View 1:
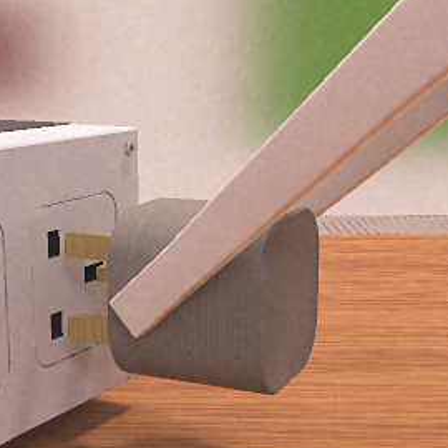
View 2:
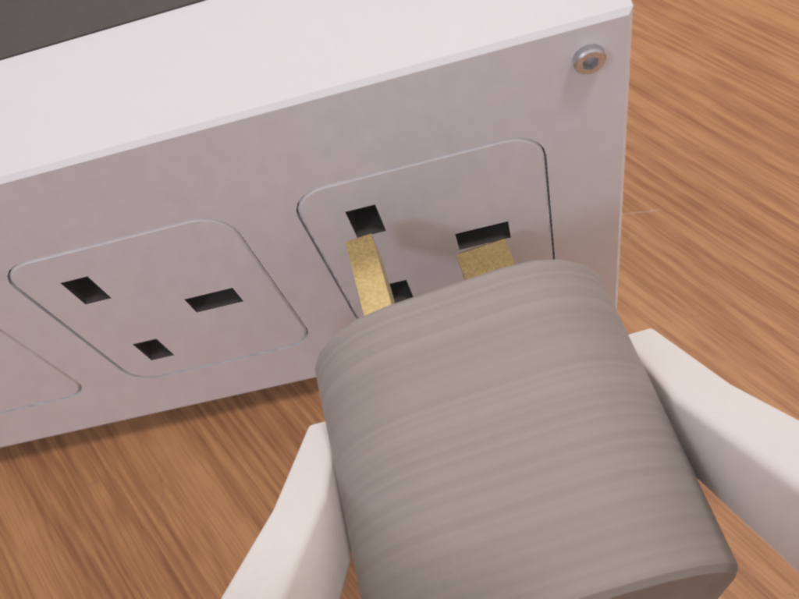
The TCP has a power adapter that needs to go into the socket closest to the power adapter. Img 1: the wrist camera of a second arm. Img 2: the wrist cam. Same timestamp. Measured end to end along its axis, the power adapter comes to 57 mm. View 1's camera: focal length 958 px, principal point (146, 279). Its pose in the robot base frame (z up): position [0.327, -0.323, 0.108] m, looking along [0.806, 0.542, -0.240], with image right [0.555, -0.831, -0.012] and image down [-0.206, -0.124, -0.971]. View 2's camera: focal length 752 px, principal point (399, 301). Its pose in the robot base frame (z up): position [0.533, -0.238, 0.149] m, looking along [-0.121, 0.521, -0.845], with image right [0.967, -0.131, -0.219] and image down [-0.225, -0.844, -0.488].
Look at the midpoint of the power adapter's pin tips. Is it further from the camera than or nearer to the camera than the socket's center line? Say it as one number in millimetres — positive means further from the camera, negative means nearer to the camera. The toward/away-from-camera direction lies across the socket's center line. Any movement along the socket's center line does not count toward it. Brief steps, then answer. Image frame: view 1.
View 1: tip at (88, 277), socket at (77, 277)
View 2: tip at (436, 266), socket at (438, 246)
Let g be the gap along the axis, d the offset away from view 1's camera, and s the offset downward in view 1
s ≈ -0.6 mm
In view 1 it looks 2.8 mm out along the axis: 0.8 g + 0.6 d = 2.8
In view 2 it looks -0.9 mm across the axis (right is positive): 0.97 d - 0.23 s = -0.9
Solving: g = 4.3 mm, d = -1.1 mm
Answer: -1.1
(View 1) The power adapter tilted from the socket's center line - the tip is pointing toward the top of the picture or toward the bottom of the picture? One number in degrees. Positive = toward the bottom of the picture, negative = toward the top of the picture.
2
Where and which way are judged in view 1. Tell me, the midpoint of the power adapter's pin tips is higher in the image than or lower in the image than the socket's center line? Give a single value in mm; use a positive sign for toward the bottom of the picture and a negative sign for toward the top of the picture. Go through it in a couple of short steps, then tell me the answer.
Tip at (88, 277), socket at (77, 277)
Gap along the axis ≈ 4.3 mm
Pushed straight in, it lands at (75, 275)
Its miss has a component of 2.3 px toward the top of the picture
Scale that way ≈ 3.72 px/mm
Offset = 2.3 / 3.72 = 0.6 mm
Answer: -0.6
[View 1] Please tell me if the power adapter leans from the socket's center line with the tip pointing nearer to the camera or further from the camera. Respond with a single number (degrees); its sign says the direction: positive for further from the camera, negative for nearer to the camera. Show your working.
If it were straight, the power adapter would be seen about 54° from end-on
It's seen about 60° from end-on
Its tail end leans 60 - 54 = 6° further from the camera, so its tip points nearer to the camera
Answer: -6
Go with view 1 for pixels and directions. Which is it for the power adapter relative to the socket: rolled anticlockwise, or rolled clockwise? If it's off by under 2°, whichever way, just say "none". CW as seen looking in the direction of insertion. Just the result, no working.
none
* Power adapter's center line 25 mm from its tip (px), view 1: (172, 286)
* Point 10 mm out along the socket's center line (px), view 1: (107, 282)
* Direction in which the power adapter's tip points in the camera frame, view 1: [-0.89, -0.09, 0.45]
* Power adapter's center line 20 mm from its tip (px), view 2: (472, 373)
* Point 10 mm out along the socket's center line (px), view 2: (448, 297)
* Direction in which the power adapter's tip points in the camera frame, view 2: [-0.23, -0.81, 0.54]
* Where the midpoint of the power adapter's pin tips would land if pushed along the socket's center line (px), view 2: (432, 244)
